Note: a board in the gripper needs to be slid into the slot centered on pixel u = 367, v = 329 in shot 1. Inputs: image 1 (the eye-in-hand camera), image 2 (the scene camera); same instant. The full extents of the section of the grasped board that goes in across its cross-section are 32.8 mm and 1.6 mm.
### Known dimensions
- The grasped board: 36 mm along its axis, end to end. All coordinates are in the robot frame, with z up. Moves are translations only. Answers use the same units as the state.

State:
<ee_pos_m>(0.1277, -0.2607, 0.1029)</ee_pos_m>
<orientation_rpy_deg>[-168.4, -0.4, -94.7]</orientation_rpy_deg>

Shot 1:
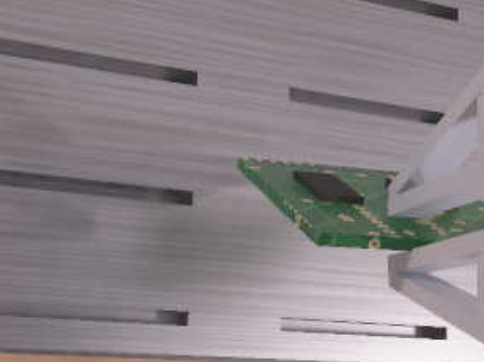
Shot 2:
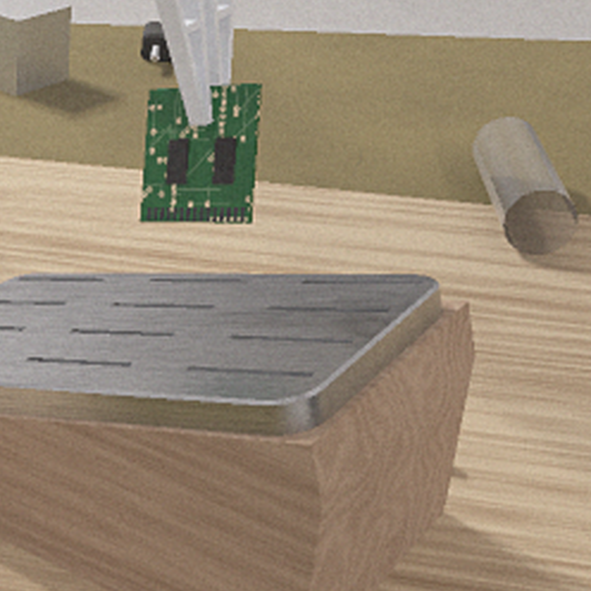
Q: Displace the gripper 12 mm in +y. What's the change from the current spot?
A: (0.0000, 0.0120, 0.0000)
